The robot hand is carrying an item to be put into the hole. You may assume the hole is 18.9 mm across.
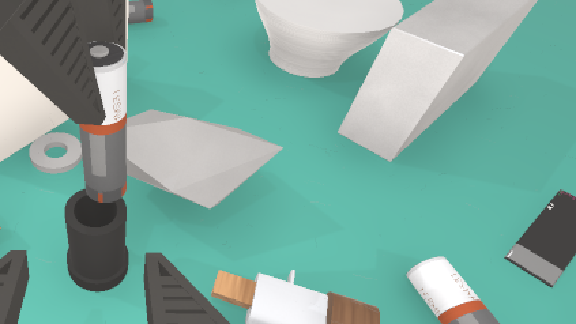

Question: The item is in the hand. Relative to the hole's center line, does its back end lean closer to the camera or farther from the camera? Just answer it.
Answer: farther
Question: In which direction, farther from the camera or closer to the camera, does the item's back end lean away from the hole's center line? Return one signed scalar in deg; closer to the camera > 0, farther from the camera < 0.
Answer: -2
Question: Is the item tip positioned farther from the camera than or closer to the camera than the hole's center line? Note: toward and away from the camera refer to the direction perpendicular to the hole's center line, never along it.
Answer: farther
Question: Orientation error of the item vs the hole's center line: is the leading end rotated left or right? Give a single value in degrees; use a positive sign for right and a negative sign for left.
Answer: 1
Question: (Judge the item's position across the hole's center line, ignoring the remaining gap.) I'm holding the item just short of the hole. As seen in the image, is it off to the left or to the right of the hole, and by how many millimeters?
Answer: To the right, 5 mm
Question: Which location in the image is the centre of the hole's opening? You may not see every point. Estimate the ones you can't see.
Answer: (95, 209)
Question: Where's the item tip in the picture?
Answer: (106, 188)
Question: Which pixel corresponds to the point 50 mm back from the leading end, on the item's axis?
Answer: (101, 92)
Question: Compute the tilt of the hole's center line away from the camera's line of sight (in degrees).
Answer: 39°
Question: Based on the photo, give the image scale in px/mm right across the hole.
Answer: 2.3
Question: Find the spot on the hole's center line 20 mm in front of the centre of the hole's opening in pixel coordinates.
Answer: (94, 177)
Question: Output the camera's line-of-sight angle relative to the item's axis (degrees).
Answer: 44°
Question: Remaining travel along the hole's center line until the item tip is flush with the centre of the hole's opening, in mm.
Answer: 1 mm
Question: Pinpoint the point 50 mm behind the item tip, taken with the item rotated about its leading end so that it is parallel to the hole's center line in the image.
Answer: (104, 95)
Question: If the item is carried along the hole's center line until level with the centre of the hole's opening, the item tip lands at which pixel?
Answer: (106, 189)
